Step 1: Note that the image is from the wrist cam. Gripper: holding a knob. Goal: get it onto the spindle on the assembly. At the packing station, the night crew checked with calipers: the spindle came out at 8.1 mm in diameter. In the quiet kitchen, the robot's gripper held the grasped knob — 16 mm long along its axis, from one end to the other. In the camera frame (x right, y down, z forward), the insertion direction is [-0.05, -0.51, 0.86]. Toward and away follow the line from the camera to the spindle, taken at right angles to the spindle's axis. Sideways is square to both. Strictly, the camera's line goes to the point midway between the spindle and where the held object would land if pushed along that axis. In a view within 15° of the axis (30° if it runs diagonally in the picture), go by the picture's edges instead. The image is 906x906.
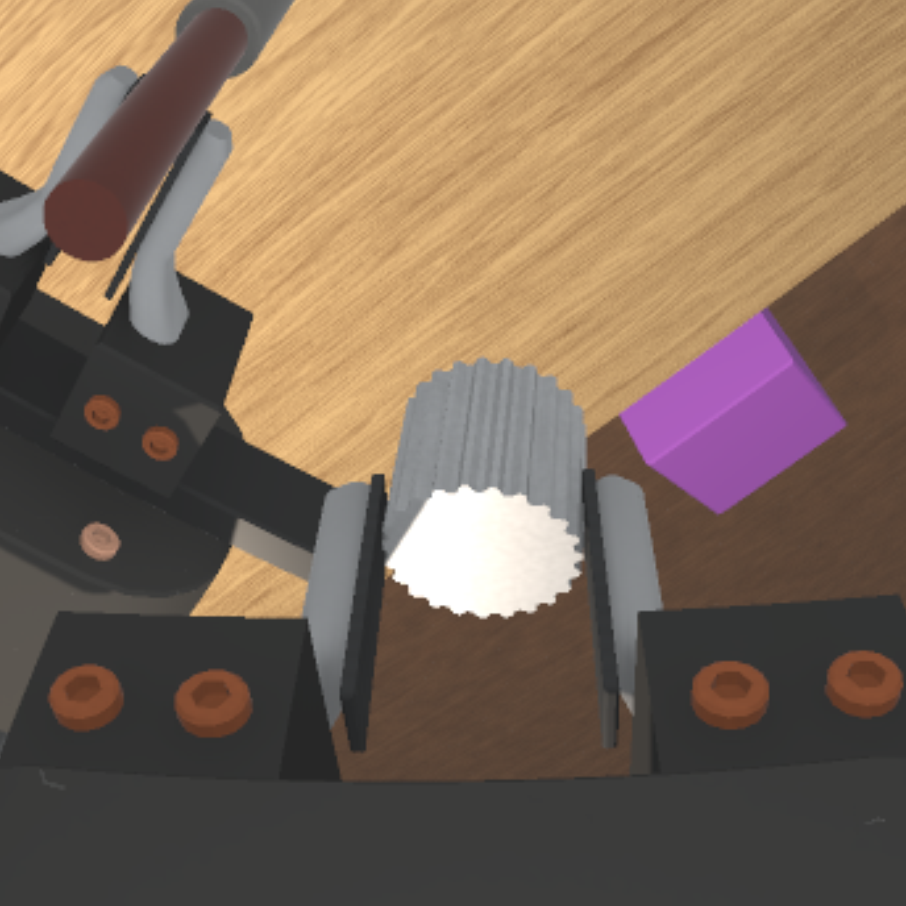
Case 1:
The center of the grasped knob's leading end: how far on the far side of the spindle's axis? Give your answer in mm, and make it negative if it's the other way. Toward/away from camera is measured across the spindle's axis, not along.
7.6
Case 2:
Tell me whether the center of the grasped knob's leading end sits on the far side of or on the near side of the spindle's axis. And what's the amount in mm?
far side, 7.6 mm
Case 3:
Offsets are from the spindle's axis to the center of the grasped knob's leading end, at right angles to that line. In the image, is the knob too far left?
No
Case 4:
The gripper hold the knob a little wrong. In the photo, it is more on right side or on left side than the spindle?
Right side
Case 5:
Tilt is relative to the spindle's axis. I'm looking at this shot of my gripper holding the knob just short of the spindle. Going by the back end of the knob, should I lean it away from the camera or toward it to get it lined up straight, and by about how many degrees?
Toward the camera, 8°
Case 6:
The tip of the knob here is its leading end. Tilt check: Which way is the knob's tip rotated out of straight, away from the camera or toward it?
The tip is rotated 8° toward the camera.
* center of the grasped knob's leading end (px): [495, 427]
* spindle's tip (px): [84, 221]
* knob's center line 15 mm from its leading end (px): [481, 550]
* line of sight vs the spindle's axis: 33°
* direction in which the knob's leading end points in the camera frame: [0.03, -0.60, 0.80]
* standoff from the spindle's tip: 1.3 mm
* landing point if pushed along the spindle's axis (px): [495, 419]
